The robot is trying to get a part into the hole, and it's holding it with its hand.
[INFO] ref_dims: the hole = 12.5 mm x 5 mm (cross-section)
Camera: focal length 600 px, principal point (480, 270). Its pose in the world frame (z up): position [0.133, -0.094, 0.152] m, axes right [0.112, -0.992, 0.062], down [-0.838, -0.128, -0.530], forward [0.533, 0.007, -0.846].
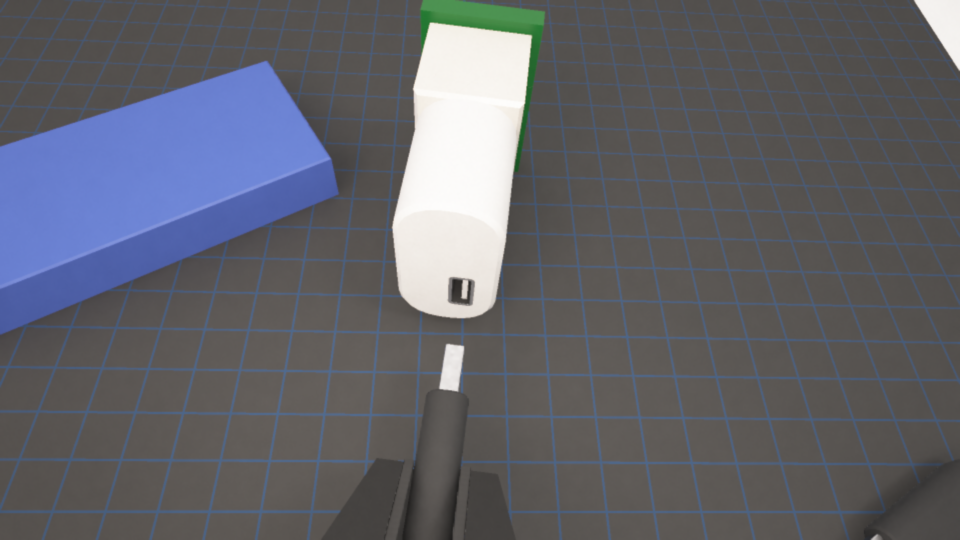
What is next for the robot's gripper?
Shift the part 0.7 mm to the left and 0.7 mm away from the viewer. Then slide it straight in.
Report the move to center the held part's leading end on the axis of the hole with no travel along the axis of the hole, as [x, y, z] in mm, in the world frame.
[0.0, 0.8, -0.7]
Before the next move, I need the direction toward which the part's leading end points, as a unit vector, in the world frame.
[1.00, 0.00, 0.00]
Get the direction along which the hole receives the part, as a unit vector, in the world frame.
[1.00, 0.00, 0.00]
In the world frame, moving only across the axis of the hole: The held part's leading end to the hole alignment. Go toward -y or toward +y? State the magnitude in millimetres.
+y, 0.8 mm
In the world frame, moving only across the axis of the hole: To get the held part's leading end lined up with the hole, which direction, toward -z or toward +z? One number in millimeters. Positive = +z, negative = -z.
-0.7
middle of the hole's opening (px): (461, 291)
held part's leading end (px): (454, 354)
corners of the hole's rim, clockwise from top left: (452, 278), (471, 280), (469, 304), (451, 302)
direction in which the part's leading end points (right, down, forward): [0.11, -0.84, 0.53]
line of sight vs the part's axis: 66 degrees
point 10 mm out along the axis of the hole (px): (456, 325)
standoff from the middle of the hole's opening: 18.5 mm
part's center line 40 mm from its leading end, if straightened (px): (429, 526)
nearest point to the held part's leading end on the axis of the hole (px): (451, 355)
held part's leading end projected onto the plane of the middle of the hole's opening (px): (464, 290)
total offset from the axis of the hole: 1.0 mm
